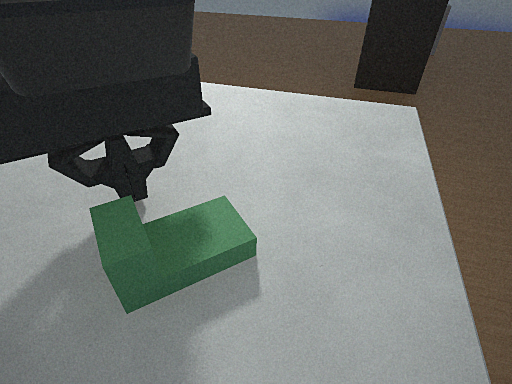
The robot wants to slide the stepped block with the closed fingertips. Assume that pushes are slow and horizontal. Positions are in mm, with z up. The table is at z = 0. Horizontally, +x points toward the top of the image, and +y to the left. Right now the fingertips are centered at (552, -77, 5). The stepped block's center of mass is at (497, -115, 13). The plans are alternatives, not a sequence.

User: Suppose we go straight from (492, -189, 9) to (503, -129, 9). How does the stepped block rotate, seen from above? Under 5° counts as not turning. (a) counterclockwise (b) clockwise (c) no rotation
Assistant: a

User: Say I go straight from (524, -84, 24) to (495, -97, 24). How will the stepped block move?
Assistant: It slides, and turns counterclockwise by about 25° (seen from above).

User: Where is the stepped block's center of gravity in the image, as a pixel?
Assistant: (167, 245)
